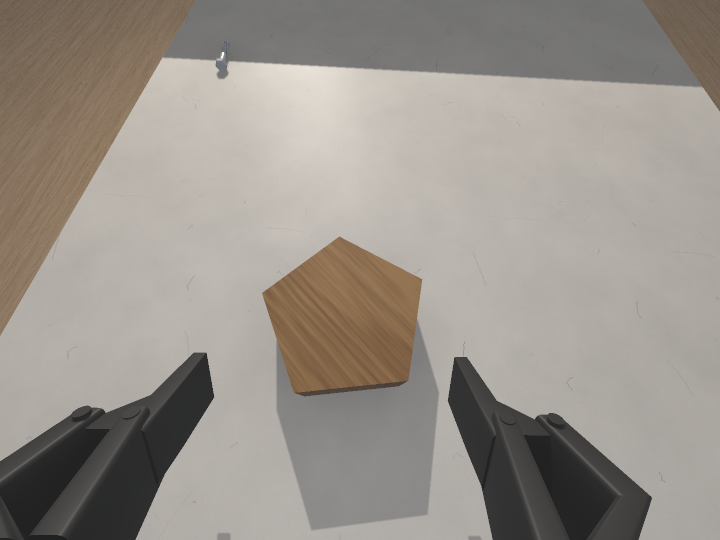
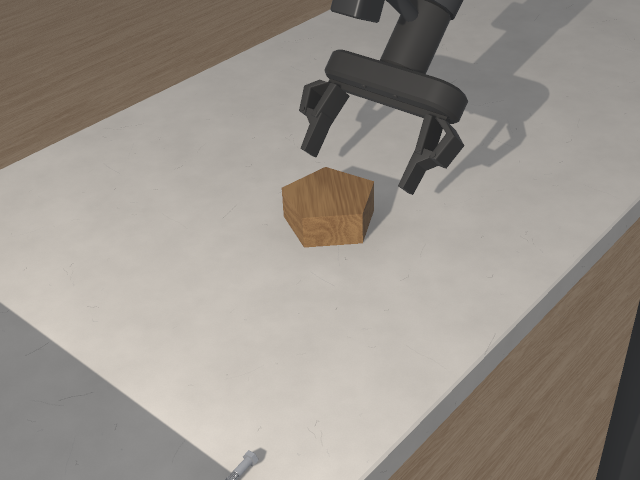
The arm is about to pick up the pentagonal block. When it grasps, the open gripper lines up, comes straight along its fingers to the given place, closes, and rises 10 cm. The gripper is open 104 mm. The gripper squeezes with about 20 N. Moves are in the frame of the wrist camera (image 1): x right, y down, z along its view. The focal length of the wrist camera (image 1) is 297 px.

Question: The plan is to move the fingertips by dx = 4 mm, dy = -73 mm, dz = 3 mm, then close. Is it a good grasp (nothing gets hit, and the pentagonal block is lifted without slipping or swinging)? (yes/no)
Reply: no

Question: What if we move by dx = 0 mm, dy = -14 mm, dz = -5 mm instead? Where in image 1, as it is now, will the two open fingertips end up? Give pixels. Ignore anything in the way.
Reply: (204, 347) and (454, 351)

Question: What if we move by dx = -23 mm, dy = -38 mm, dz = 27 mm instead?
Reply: (191, 283) and (390, 287)
